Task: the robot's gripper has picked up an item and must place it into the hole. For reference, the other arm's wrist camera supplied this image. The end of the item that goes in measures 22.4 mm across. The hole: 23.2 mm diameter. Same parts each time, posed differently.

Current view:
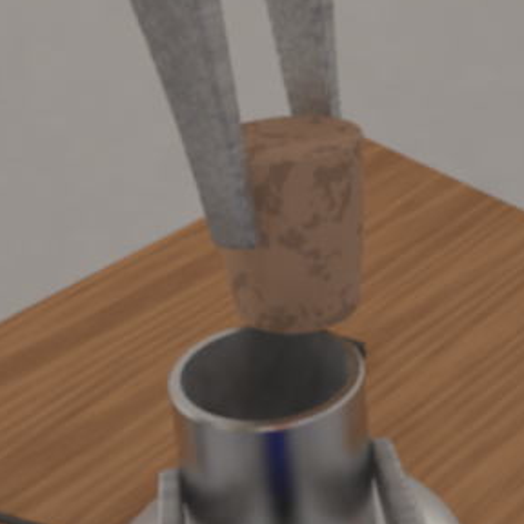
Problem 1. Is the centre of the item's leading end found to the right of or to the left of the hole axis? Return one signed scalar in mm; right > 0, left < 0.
+5.7
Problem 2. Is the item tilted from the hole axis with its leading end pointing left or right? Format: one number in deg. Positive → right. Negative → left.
0
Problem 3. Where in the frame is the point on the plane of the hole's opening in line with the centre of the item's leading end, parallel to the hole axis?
[297, 303]
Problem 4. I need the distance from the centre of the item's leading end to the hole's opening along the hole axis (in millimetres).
0.1

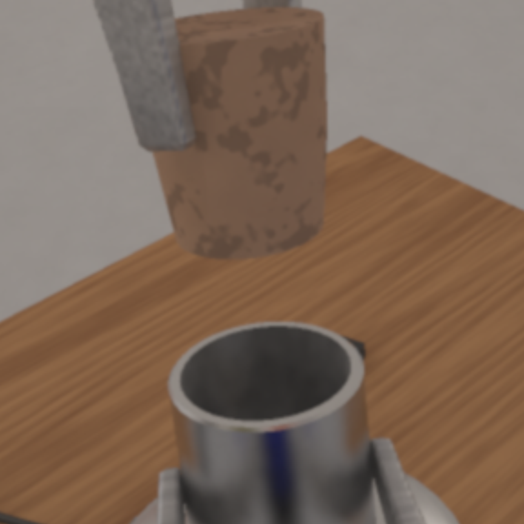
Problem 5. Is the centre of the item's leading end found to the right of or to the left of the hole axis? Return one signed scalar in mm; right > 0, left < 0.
0.0
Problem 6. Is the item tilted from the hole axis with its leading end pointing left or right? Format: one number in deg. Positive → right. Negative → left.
0
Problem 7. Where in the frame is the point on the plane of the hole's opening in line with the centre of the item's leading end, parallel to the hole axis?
[265, 369]
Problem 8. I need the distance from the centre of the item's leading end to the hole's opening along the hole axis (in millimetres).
20.6

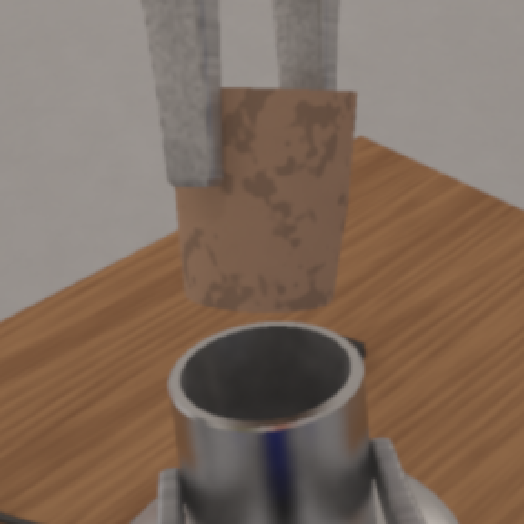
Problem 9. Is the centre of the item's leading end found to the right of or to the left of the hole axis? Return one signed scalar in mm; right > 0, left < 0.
+0.2
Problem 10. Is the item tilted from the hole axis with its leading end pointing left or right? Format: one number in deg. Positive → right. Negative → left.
-8
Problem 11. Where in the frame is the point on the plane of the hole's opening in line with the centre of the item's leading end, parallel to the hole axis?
[267, 376]
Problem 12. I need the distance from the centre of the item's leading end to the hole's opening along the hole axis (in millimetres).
12.0

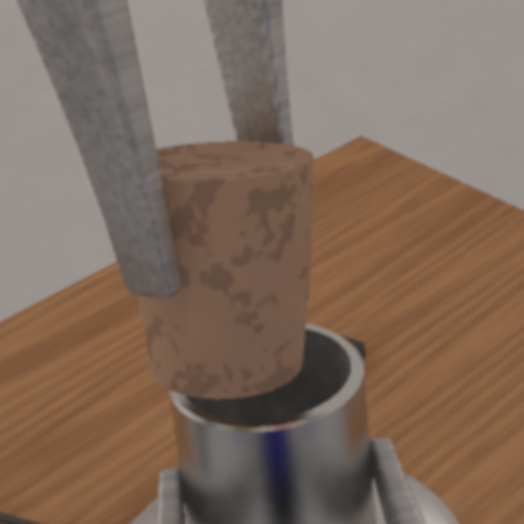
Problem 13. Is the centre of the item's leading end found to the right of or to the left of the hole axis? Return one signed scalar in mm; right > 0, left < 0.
-4.9
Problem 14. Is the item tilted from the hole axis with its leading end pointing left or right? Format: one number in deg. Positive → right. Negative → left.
-4
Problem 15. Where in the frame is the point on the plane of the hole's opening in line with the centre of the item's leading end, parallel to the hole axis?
[230, 395]
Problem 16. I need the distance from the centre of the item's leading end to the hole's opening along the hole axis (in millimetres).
4.7

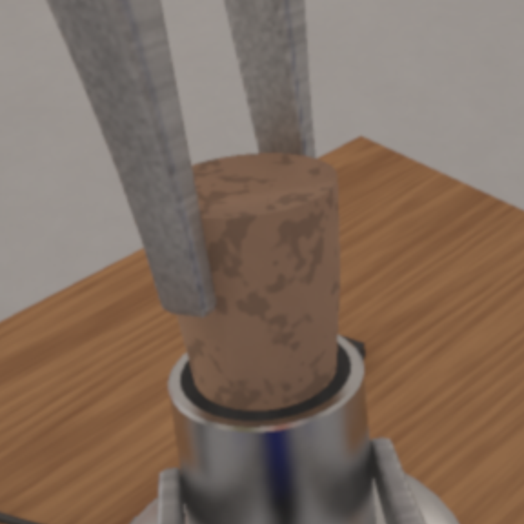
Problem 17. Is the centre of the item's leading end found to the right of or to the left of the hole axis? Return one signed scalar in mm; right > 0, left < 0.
0.0
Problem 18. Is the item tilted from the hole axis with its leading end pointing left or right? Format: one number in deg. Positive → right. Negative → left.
0
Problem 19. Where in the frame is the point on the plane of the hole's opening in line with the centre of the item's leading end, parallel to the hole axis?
[265, 369]
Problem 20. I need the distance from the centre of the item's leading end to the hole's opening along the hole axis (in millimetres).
0.2

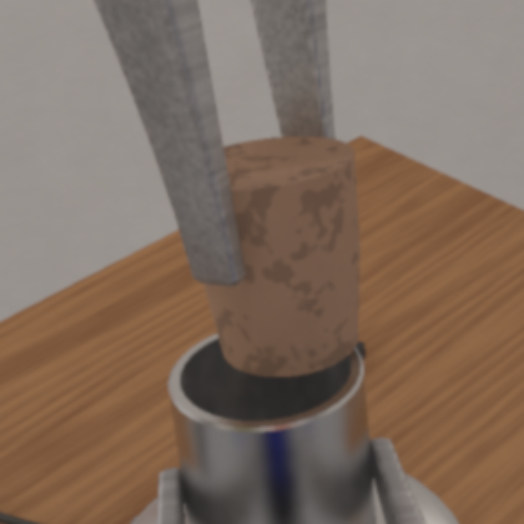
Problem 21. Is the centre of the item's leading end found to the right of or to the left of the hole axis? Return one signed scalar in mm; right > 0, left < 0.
+3.8
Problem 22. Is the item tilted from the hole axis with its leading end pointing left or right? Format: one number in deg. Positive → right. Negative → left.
+1
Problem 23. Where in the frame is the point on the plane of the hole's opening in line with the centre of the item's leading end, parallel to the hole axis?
[290, 344]
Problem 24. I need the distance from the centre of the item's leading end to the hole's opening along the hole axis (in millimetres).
0.6

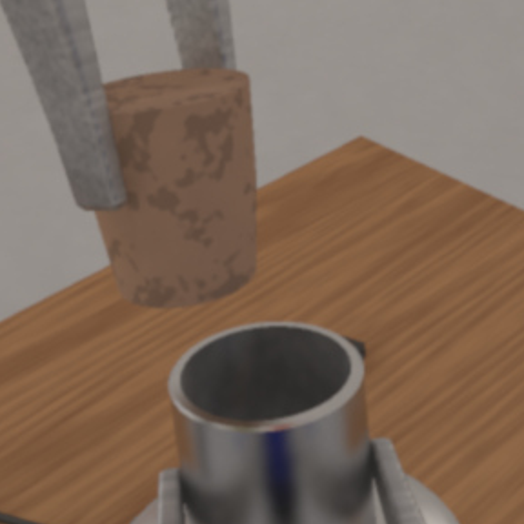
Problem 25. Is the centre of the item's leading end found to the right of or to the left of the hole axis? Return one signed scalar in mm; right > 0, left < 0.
-9.0
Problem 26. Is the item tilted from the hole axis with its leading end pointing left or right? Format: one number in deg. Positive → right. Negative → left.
+1
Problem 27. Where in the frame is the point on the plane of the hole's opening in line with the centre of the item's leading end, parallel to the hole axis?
[197, 353]
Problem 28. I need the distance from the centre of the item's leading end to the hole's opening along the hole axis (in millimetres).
12.1
